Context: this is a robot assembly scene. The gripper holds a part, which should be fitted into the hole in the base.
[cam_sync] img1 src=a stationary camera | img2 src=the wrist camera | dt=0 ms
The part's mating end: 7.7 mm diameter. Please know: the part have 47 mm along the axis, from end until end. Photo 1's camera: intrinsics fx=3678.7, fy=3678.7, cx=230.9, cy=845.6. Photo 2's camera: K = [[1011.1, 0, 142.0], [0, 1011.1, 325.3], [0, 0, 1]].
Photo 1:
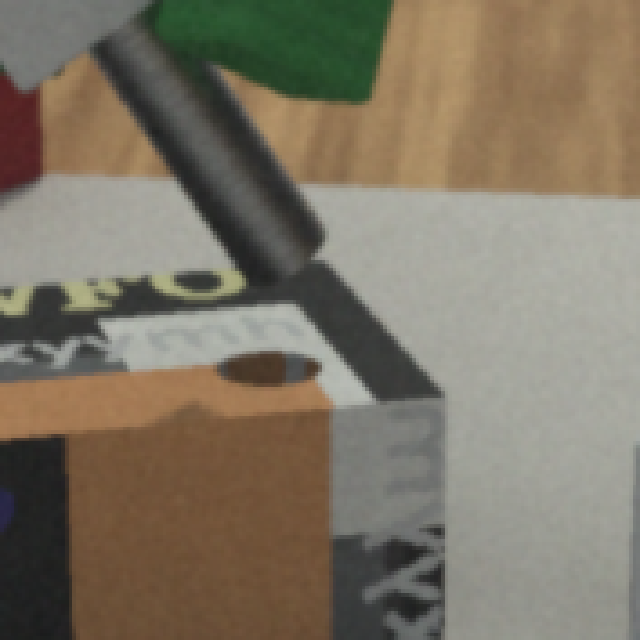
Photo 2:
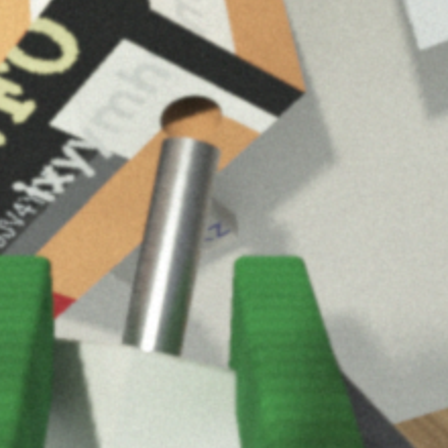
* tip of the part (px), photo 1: (285, 254)
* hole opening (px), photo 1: (268, 368)
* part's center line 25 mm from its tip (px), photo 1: (117, 7)
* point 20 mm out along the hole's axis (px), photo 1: (266, 123)
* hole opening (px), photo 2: (191, 118)
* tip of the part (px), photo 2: (191, 146)
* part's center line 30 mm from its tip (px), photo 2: (145, 377)
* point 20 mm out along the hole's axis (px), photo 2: (210, 235)
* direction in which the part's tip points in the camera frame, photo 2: [0.20, -0.98, 0.08]
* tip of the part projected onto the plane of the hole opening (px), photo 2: (184, 99)
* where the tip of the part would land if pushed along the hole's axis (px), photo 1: (286, 354)
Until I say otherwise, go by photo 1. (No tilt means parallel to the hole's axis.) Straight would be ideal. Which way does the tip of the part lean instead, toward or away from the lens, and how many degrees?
Away from the lens, 13°
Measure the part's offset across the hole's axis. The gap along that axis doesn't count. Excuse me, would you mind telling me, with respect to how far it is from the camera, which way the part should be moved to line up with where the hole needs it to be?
Nearer the camera
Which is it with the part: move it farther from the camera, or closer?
Move it closer to the camera, 3.4 mm.
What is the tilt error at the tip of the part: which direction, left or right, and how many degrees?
Right, 30°
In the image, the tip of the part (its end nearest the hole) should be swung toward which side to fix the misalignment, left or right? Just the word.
left
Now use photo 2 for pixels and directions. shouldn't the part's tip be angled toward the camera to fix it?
no
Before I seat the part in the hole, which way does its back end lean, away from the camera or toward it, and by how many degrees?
Away from the camera, by 27 degrees.
